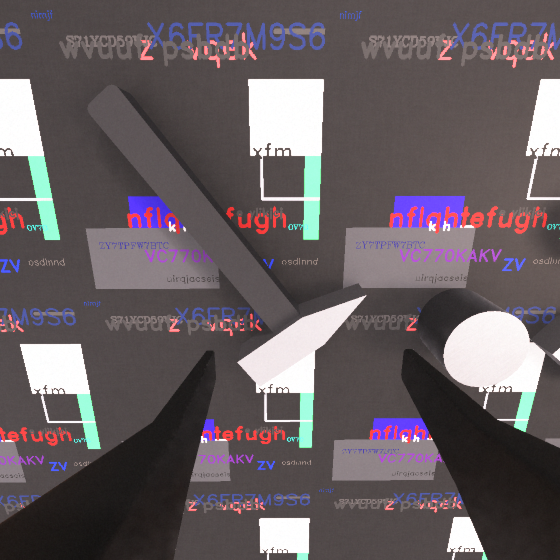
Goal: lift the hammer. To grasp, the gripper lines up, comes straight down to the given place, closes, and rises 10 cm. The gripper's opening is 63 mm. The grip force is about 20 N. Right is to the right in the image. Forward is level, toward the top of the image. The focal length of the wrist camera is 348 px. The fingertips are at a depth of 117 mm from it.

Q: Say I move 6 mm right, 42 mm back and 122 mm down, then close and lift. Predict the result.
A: It slips out of the fingers as they lift.

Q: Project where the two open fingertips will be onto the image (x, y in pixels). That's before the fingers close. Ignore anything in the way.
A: (257, 325) and (346, 324)

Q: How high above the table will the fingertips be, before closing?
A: 17 mm
